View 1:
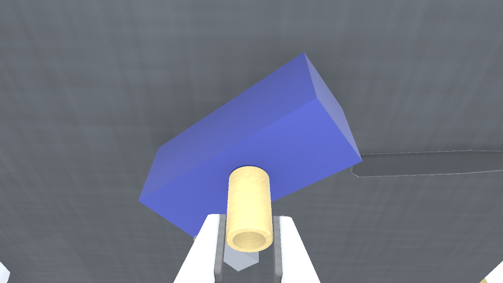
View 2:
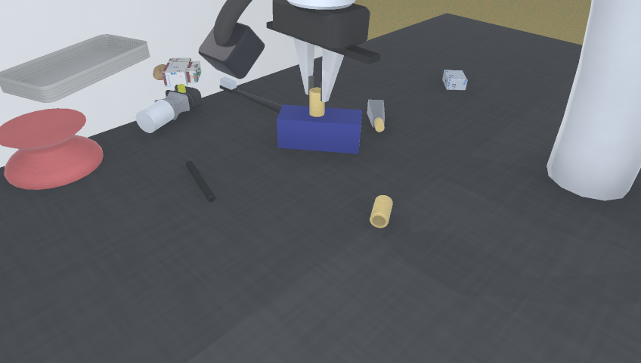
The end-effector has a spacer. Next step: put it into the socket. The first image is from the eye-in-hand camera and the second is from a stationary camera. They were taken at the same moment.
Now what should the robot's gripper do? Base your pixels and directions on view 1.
It's lined up and straight, so push it straight in.
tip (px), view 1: (249, 180)
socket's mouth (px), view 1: (249, 179)
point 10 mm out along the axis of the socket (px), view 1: (248, 200)
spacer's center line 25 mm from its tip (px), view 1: (249, 240)
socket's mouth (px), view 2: (316, 114)
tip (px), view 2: (316, 113)
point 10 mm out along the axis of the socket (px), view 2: (317, 105)
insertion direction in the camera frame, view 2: [-0.02, 0.81, 0.59]
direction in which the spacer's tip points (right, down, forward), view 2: [-0.01, 0.83, 0.56]
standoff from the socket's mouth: 0.4 mm
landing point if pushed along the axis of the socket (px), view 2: (316, 114)
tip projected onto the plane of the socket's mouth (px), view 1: (249, 179)
